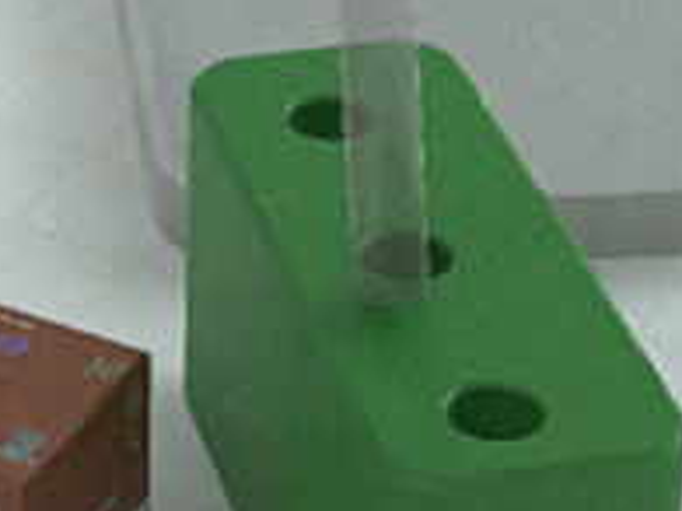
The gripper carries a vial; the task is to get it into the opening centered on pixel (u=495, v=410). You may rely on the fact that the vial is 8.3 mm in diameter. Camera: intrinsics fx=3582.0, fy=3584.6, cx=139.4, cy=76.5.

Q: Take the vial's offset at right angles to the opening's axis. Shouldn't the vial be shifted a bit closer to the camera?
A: Yes
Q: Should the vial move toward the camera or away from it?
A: toward
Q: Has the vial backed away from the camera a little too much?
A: Yes
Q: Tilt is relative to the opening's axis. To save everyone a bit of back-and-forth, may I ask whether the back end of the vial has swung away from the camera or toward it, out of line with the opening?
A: Away
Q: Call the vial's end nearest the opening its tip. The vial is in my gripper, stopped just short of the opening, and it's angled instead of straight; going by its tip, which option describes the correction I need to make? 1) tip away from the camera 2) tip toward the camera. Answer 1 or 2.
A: 1
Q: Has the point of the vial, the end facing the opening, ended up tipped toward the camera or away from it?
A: Toward the camera
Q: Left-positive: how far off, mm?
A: 12 mm
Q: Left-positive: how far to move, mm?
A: -12 mm
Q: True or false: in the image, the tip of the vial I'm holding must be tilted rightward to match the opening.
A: False
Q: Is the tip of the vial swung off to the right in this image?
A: Yes.
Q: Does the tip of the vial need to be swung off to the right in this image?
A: No.
